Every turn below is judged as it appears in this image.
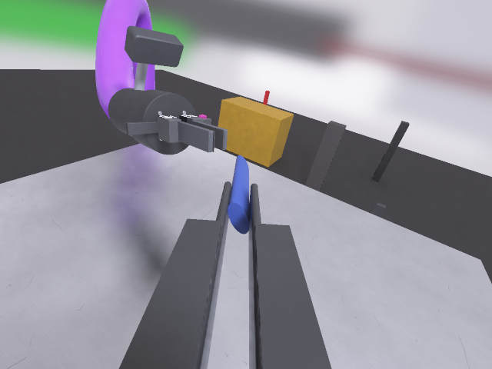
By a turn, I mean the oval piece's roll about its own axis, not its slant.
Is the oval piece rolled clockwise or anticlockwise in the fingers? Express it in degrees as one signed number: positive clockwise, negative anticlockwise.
-24.8
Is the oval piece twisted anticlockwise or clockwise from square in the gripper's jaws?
Anticlockwise
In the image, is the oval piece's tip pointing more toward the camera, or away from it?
Away
